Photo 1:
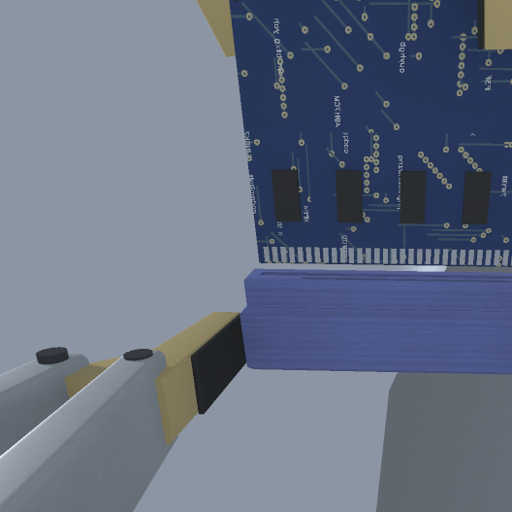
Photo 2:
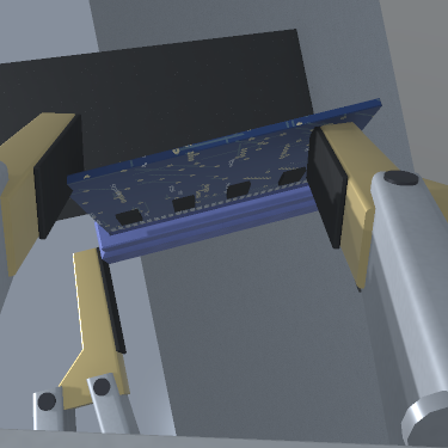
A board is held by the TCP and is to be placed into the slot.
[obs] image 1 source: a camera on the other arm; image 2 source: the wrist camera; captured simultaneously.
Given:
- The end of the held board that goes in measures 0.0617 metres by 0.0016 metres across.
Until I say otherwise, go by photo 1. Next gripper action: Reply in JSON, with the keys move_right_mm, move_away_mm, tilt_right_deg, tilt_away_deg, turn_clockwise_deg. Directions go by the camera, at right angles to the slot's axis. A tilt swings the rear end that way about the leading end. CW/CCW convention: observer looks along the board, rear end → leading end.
{"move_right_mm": 0.3, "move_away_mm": -0.2, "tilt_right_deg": 0, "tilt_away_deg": 0, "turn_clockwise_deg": 0}
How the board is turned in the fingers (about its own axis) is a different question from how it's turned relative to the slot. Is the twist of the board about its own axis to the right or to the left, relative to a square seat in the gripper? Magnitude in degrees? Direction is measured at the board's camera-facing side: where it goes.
16.2° right
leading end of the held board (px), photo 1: (389, 264)
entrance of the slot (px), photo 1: (390, 275)
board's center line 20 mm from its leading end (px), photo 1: (389, 175)
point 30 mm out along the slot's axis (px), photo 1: (391, 139)
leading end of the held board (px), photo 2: (215, 202)
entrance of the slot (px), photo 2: (216, 204)
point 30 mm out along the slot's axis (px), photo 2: (219, 179)
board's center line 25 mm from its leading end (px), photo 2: (217, 181)
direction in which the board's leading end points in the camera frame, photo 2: [0.02, 0.26, 0.97]
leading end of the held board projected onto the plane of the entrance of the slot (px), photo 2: (215, 204)
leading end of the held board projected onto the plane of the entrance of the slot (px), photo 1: (388, 275)
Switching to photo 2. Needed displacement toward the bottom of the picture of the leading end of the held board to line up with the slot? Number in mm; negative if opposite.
0.1
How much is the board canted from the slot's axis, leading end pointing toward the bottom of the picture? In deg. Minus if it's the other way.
0.0
